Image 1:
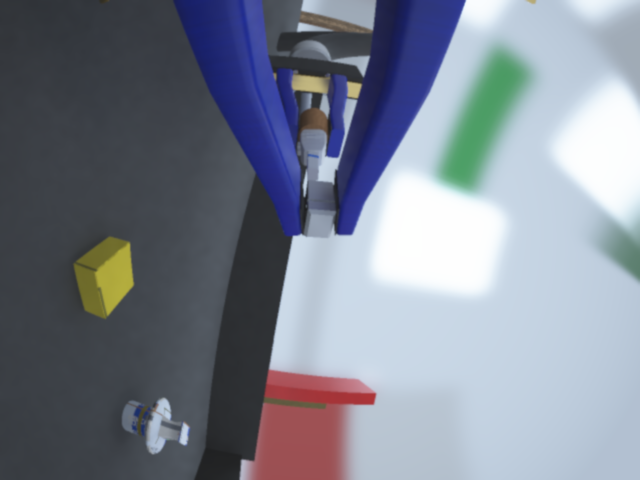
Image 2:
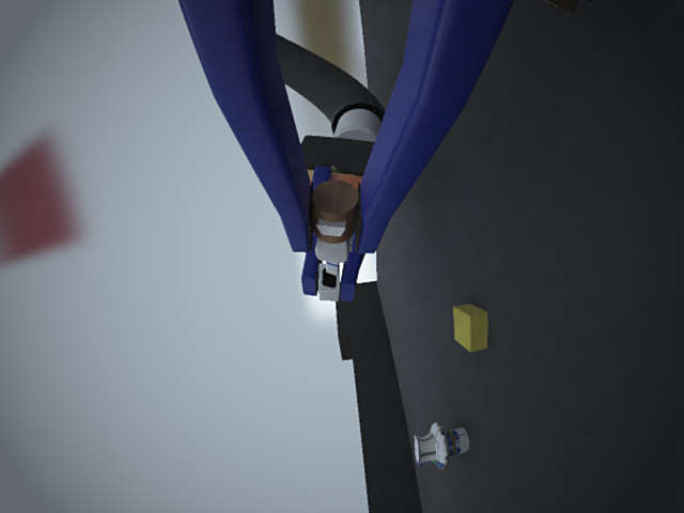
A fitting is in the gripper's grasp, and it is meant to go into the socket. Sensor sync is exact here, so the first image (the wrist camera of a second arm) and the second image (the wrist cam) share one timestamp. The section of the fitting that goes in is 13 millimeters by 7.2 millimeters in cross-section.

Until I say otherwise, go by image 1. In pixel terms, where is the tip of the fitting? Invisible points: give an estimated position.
(312, 174)
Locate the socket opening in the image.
(317, 194)
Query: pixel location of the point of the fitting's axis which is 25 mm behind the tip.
(313, 147)
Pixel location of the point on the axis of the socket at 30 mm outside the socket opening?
(315, 163)
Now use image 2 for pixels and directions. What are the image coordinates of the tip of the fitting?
(333, 266)
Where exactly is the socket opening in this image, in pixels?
(329, 277)
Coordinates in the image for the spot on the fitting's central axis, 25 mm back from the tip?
(333, 239)
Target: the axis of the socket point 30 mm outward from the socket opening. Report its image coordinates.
(329, 257)
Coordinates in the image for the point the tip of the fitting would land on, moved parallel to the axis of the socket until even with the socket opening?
(332, 277)
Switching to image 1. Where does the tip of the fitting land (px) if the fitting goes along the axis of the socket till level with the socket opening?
(313, 194)
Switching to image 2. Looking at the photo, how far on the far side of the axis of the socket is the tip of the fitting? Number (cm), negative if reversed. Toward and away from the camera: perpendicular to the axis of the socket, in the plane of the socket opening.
0.01
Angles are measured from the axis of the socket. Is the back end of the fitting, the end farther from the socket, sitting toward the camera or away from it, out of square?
Away from it
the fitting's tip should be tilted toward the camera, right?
no
